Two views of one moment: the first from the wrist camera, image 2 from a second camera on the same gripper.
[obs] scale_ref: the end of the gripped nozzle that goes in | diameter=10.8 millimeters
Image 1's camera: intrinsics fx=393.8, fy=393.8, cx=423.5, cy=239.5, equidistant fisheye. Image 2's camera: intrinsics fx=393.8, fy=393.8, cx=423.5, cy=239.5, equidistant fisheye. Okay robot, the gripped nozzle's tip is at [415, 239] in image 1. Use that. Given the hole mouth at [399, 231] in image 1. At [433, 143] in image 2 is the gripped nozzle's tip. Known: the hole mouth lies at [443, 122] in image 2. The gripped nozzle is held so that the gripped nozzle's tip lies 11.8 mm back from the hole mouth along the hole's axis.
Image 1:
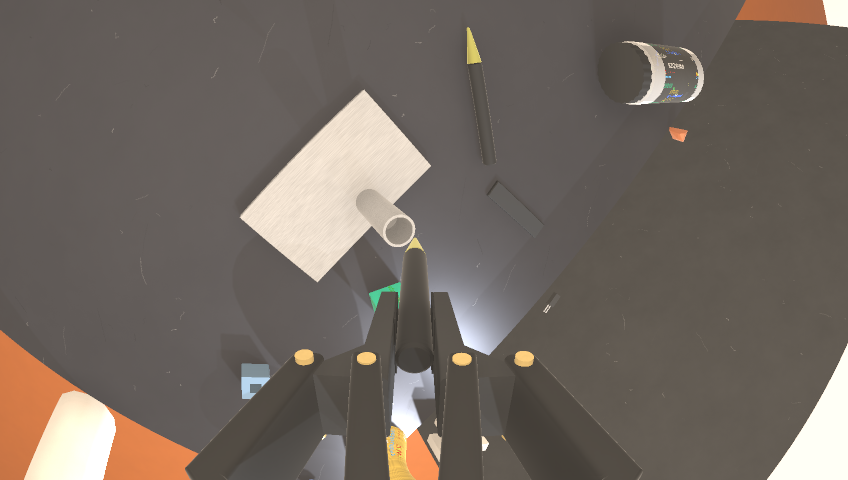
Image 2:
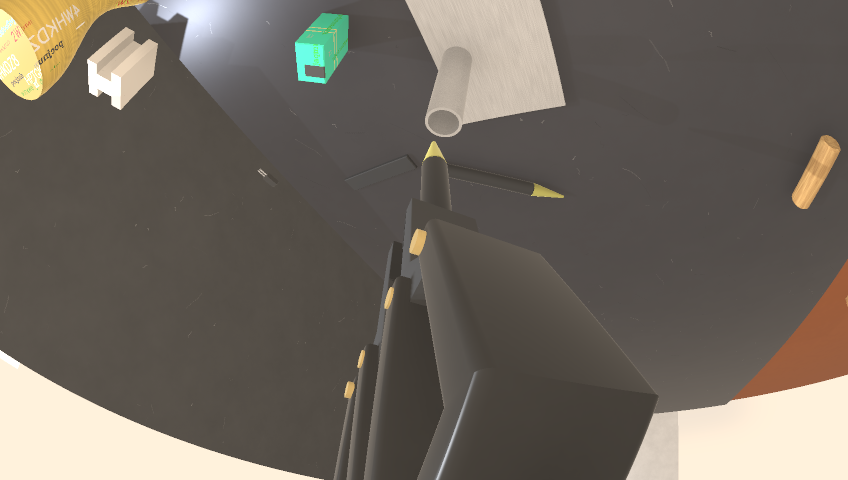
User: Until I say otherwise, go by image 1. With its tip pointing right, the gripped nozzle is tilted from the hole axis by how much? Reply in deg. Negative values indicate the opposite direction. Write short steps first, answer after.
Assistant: Tip at [415, 239]
50 mm back along its center line: [414, 278]
If it were straight, that would be at [457, 278]
The difference has a component of 40.4 px left
At about 2.26 px/mm, that's 40.4 / 2.26 = 17.9 mm
Its back end leans asin(17.9 / 50) = 21° that way, so its tip points right
=> 21
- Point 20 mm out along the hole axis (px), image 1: [412, 243]
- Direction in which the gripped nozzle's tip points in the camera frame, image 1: [-0.02, -0.32, 0.95]
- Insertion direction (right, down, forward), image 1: [-0.37, -0.32, 0.87]
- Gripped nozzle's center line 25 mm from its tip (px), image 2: [434, 164]
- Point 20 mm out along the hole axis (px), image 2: [437, 148]
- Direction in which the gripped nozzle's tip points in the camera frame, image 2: [0.01, -0.58, 0.81]
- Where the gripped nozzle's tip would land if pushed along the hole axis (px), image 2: [437, 128]
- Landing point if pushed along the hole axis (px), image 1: [407, 232]

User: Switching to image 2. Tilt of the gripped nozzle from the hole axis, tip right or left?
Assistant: Left

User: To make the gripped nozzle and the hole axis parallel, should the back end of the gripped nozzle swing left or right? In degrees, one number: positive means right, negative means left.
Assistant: -6
